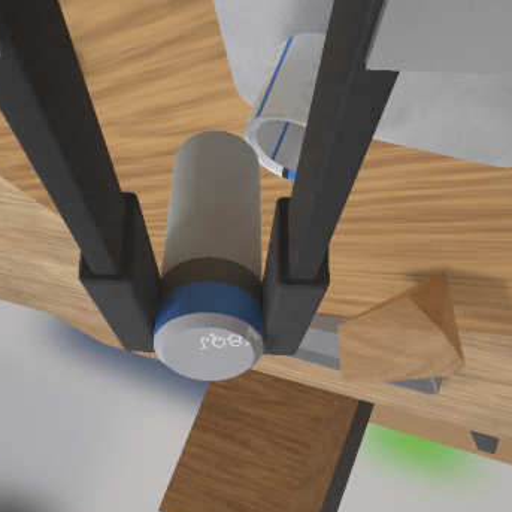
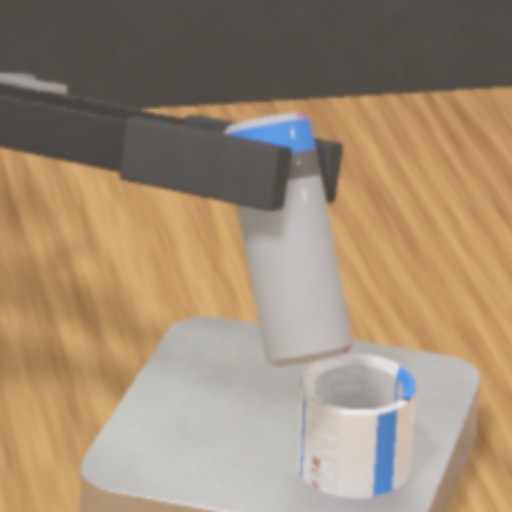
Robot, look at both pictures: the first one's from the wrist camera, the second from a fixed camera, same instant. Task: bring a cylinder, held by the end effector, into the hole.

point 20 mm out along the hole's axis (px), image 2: (361, 317)
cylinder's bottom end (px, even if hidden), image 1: (217, 164)
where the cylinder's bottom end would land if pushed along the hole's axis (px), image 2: (309, 406)
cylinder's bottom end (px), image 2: (311, 360)
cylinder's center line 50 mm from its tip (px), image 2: (274, 169)

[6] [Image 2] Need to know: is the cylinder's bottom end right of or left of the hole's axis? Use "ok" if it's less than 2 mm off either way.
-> left

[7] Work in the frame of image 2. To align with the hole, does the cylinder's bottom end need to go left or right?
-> right

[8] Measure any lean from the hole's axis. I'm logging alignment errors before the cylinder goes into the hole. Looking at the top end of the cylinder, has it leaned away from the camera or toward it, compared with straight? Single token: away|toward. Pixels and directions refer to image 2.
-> away

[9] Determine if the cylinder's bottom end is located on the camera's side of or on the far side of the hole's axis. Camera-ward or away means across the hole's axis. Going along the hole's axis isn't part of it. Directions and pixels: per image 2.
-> camera's side

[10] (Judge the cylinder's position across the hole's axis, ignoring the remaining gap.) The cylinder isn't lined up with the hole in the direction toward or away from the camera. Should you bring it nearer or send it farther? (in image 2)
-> Farther
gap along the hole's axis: 14.3 mm
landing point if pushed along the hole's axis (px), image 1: (236, 120)
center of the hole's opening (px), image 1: (293, 153)
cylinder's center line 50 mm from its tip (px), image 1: (210, 307)

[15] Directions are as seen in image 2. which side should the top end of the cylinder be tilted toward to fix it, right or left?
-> right
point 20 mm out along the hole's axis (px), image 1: (268, 214)
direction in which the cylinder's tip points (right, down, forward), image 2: [0.19, 0.98, 0.02]
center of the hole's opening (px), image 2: (358, 382)
